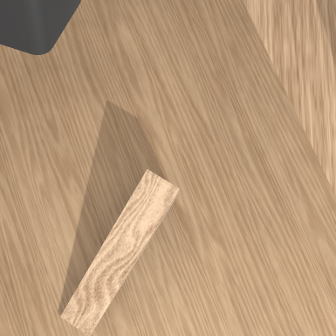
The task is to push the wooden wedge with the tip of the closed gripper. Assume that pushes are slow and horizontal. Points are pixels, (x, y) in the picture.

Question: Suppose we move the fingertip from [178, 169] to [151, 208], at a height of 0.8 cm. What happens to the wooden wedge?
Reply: It slides along with almost no turn.
